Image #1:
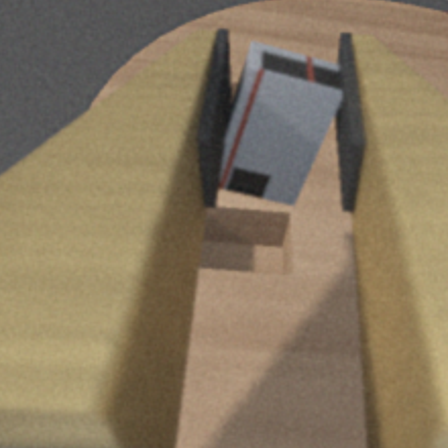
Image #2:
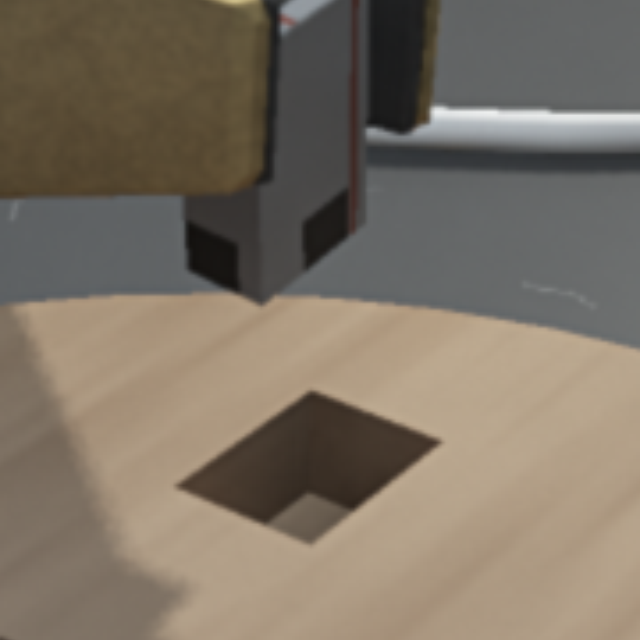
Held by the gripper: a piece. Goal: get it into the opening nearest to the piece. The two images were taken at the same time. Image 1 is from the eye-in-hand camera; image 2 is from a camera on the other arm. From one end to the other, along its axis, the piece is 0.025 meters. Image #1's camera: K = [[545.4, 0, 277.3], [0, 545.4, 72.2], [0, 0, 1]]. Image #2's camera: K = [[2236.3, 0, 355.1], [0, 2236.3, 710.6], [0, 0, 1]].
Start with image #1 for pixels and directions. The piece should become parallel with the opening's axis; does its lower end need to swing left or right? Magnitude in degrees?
Right, 9 degrees

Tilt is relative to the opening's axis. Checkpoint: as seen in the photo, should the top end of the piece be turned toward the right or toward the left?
left

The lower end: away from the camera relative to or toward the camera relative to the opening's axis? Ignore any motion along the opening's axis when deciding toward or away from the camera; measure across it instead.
Toward

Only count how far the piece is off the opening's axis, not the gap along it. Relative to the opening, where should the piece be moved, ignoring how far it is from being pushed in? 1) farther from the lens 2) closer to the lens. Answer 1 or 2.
1

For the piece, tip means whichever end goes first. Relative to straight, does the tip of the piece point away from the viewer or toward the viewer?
toward
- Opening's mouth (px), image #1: (238, 238)
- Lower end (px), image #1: (253, 180)
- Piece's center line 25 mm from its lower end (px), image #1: (296, 65)
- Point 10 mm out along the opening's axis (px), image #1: (243, 205)
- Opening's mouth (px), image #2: (311, 463)
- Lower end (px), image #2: (277, 248)
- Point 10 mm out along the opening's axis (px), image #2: (314, 371)
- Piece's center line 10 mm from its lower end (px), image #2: (275, 153)
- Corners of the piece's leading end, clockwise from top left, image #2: (187, 272), (291, 191), (365, 225), (262, 308)
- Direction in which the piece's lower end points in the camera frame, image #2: [-0.01, 0.66, 0.75]
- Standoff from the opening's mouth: 21.4 mm
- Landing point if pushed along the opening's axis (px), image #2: (273, 452)
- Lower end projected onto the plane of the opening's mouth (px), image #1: (240, 254)
